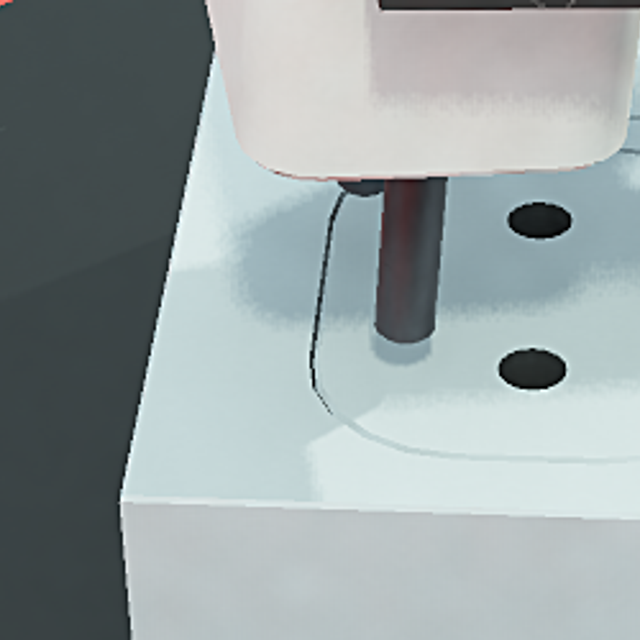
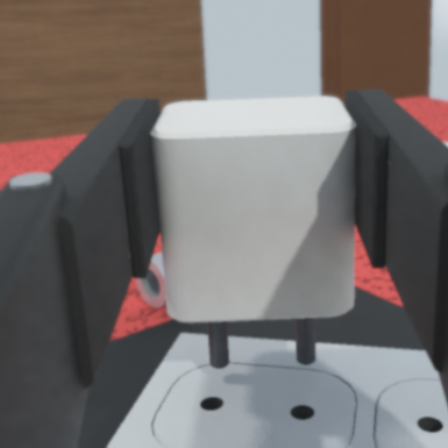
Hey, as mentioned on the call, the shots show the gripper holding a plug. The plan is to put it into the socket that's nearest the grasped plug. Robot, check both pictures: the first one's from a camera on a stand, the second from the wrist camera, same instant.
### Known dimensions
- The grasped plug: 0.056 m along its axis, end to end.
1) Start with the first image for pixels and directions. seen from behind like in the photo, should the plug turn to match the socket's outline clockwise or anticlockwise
clockwise

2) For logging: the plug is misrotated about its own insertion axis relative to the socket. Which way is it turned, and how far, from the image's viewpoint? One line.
counterclockwise 13 degrees

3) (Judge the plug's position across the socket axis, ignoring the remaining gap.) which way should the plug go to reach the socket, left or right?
right

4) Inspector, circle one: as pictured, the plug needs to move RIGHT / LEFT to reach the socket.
Right

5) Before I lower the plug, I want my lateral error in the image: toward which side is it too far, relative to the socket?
The left.

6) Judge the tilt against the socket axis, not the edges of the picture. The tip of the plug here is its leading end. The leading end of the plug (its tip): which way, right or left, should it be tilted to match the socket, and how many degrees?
Right, 4°

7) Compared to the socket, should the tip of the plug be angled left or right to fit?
Right.

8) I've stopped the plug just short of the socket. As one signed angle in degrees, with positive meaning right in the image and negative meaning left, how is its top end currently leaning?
4°
